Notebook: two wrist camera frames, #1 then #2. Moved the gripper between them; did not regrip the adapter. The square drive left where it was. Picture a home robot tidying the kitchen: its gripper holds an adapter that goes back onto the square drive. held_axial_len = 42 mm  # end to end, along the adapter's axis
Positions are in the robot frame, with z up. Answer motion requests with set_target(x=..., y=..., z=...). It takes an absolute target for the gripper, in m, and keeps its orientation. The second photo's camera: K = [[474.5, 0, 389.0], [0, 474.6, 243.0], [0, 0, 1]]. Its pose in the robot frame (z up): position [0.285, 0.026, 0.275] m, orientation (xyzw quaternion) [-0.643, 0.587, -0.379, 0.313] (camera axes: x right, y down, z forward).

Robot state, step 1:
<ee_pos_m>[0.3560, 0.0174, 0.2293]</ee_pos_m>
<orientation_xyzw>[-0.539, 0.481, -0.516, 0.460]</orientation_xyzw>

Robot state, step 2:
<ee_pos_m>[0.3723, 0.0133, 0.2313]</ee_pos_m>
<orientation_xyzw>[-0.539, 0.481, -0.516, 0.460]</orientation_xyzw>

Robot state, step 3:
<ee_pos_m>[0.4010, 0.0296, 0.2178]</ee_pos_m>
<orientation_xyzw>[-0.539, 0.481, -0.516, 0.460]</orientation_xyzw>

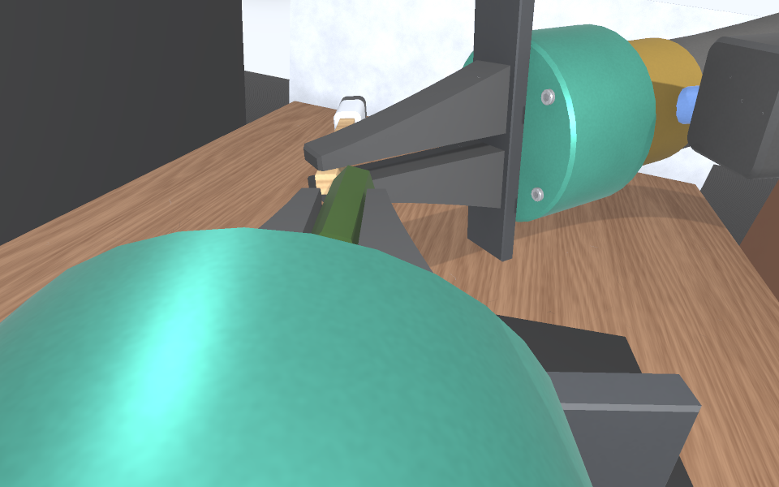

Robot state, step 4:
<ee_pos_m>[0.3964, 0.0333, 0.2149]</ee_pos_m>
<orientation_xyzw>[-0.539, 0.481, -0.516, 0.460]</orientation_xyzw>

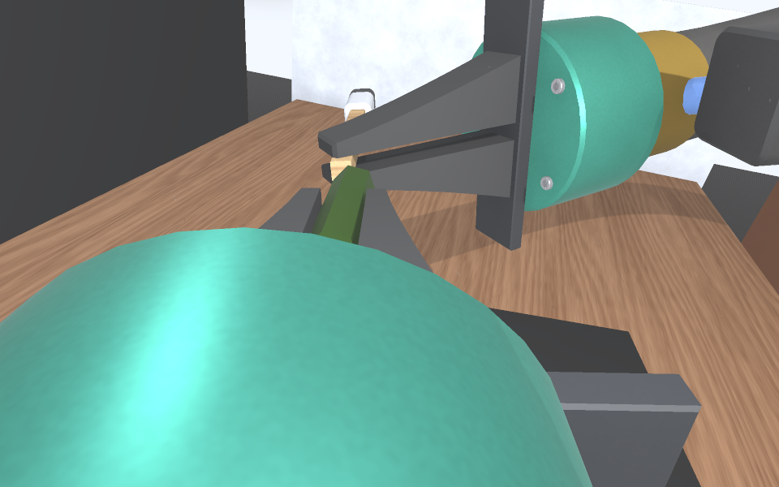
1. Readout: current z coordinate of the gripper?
0.2149 m
